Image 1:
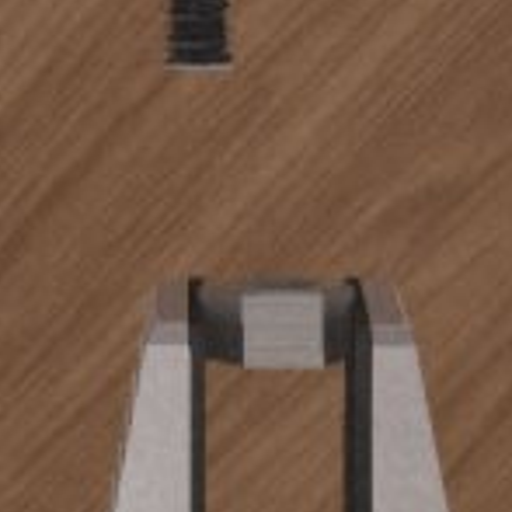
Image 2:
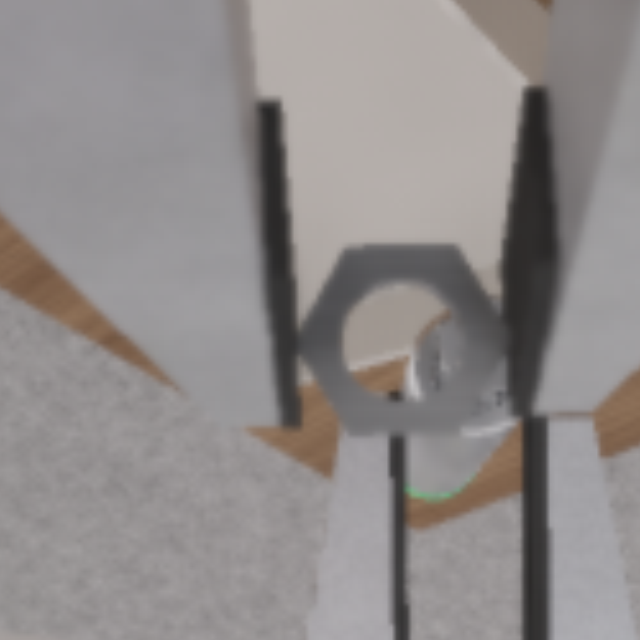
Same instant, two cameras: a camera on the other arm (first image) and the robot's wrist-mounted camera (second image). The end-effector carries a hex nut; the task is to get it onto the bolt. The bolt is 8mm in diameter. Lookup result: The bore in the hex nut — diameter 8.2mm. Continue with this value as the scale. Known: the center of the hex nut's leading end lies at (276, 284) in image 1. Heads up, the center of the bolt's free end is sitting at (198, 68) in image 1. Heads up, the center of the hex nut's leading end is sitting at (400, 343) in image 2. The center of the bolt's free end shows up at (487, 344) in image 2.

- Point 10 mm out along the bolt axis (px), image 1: (199, 169)
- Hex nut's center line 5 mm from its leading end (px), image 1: (277, 337)
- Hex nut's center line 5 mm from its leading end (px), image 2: (402, 340)
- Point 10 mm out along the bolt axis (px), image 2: (495, 327)
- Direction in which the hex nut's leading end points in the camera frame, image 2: [0.02, -0.06, 1.00]
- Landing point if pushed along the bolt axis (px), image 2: (394, 376)
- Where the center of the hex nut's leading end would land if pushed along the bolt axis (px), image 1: (274, 69)
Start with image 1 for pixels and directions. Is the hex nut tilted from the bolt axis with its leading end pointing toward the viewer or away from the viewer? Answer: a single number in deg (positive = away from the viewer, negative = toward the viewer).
5
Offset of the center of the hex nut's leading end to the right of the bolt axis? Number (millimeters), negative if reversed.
7
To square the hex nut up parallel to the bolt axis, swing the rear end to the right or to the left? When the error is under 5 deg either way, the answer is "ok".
ok
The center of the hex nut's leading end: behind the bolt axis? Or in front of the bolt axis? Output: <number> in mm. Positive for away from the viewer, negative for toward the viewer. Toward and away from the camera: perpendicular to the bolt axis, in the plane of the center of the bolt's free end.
-2
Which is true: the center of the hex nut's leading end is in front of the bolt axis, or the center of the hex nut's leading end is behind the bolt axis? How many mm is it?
In front, 2 mm
